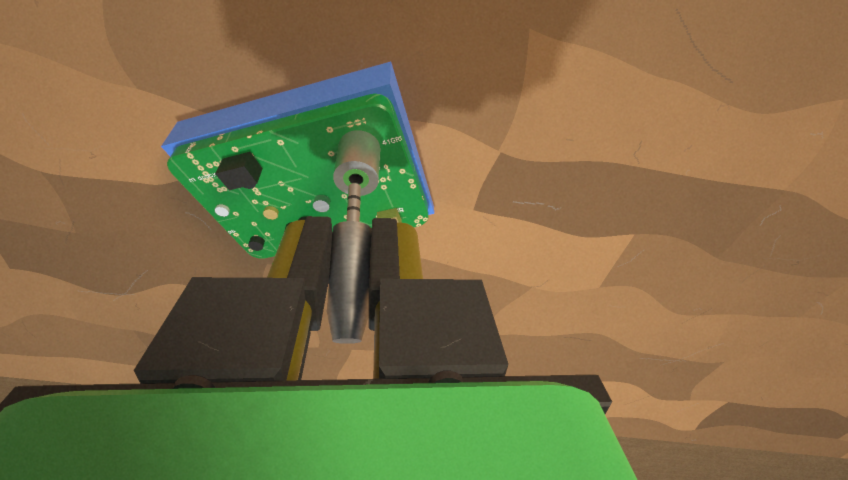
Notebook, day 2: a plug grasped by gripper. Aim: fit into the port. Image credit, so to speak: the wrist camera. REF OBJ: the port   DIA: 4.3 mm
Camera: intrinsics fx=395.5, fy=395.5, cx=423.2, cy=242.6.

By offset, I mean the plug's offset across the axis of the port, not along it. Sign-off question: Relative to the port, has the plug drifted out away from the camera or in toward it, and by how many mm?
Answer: In toward the camera, 1 mm
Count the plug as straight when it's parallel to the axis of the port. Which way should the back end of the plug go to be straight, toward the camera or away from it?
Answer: Toward the camera, by 16.5°.
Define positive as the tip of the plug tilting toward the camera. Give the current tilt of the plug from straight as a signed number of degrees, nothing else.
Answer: 16.5
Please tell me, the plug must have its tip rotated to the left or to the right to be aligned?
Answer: To the right.
